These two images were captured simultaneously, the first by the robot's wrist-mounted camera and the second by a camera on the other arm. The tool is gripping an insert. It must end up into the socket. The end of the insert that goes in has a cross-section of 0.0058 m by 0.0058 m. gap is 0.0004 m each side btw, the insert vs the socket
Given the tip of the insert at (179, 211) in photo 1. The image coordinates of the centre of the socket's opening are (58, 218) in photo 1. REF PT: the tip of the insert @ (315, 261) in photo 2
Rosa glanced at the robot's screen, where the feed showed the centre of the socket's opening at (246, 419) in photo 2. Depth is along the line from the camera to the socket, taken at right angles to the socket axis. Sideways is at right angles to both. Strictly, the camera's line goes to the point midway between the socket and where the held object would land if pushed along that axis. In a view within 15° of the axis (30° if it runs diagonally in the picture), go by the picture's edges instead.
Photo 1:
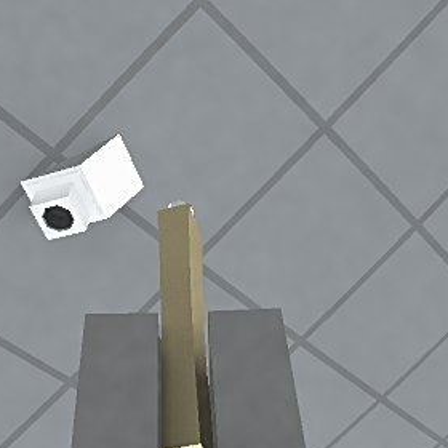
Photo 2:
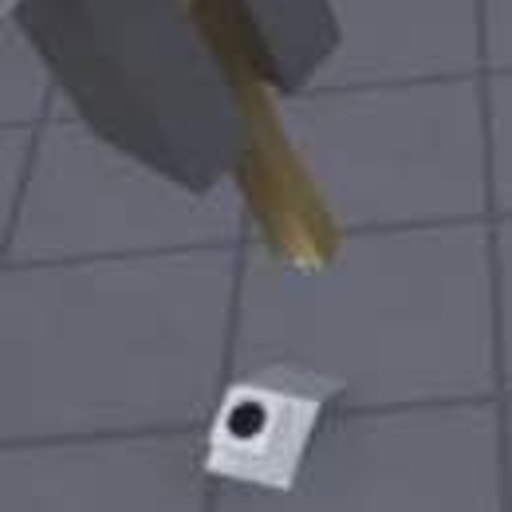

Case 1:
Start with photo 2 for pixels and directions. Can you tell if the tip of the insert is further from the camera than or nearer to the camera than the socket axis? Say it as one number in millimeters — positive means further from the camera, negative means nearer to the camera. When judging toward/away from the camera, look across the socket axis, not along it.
13

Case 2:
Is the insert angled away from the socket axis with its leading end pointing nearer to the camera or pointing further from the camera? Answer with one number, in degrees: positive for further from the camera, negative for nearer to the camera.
-2.4

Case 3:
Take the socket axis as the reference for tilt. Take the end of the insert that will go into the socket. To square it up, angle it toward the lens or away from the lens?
Away from the lens

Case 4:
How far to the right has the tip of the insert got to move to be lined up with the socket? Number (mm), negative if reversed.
-26

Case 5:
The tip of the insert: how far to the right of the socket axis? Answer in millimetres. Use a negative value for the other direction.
26

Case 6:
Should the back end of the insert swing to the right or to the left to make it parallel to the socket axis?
Left

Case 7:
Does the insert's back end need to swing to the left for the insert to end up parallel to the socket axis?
Yes
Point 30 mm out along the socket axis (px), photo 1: (29, 308)
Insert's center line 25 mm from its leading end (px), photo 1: (181, 286)
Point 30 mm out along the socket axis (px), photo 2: (172, 344)
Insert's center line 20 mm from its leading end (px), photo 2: (278, 193)
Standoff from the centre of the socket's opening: 4 mm
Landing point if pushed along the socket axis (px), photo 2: (323, 272)
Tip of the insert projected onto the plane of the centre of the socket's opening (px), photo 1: (180, 201)
